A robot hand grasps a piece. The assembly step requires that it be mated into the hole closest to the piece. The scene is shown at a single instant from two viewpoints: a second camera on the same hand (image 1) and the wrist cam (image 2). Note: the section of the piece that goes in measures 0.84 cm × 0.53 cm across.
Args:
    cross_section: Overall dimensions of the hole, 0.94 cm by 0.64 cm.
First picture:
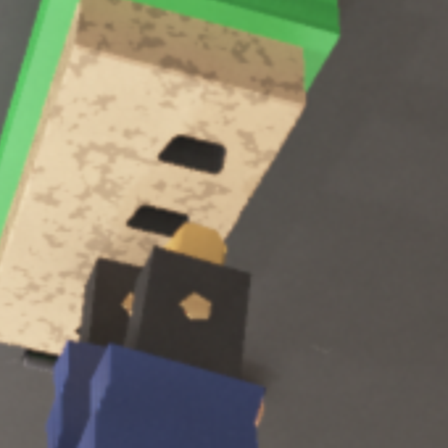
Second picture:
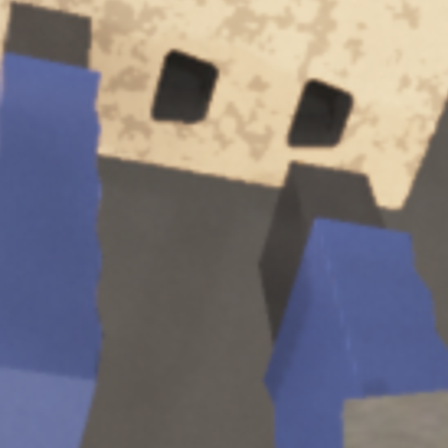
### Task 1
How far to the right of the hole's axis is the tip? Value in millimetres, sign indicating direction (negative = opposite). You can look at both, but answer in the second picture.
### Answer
-3.4
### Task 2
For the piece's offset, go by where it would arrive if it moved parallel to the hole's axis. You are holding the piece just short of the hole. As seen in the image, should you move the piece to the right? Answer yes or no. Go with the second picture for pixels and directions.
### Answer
Yes
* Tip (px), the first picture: [199, 233]
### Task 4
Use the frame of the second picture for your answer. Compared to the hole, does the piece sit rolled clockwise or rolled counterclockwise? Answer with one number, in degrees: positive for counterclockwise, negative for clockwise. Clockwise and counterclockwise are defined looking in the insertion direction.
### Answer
+1
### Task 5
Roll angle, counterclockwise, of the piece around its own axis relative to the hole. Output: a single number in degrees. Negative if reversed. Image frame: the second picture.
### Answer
+1
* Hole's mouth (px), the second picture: [321, 117]
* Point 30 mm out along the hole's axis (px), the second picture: [357, 285]
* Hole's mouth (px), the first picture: [194, 154]
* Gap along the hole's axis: 11.1 mm
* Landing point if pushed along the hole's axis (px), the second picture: [292, 127]
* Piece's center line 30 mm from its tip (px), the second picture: [345, 352]
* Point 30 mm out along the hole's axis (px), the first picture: [186, 340]
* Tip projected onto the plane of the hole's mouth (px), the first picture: [201, 170]
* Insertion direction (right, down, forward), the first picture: [0.07, -0.77, 0.63]
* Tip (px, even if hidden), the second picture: [302, 184]
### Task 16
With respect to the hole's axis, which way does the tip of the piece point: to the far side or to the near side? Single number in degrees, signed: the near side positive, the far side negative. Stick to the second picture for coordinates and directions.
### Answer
-4
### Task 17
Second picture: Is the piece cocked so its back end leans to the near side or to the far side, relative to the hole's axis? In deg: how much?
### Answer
Near side, 4 deg
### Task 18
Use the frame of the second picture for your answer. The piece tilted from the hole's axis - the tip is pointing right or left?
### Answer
Left
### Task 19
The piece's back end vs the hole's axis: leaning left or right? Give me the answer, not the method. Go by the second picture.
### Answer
Right
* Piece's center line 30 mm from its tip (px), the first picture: [170, 432]
